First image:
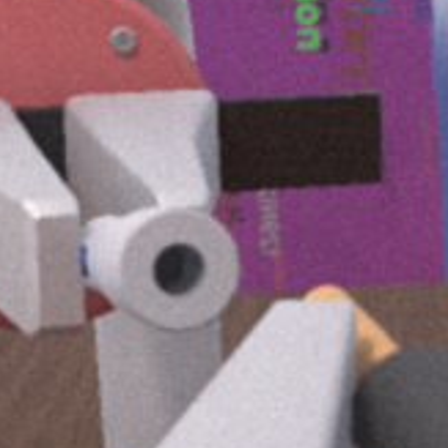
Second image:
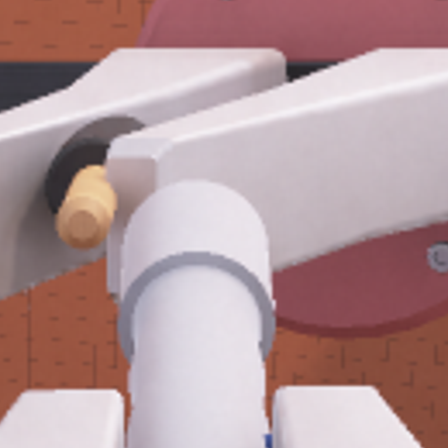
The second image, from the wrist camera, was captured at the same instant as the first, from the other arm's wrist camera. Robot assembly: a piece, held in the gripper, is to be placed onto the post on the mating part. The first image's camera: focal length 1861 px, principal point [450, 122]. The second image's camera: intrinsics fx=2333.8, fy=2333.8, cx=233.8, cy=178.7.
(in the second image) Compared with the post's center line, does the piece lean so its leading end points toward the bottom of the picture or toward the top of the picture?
up
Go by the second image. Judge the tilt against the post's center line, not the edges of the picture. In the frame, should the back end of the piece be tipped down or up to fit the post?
up
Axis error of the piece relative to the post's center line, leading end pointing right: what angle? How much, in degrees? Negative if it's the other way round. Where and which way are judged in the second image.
-0.2
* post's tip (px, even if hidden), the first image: [323, 309]
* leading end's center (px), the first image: [179, 270]
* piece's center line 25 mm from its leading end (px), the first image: [146, 262]
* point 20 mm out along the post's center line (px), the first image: [278, 259]
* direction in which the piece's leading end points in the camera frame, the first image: [0.29, -0.04, -0.96]
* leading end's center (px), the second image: [195, 248]
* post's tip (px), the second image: [82, 224]
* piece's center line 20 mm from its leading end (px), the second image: [196, 334]
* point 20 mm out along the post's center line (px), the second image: [71, 254]
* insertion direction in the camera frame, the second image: [-0.02, -0.11, 0.99]
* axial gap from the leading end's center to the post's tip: 18.2 mm
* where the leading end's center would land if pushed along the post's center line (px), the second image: [194, 221]
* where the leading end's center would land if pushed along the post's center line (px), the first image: [210, 317]
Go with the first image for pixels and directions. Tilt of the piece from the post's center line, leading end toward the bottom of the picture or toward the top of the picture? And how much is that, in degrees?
up, 11.7 degrees
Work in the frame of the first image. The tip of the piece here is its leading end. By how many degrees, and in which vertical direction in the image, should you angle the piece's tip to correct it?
11.7° down
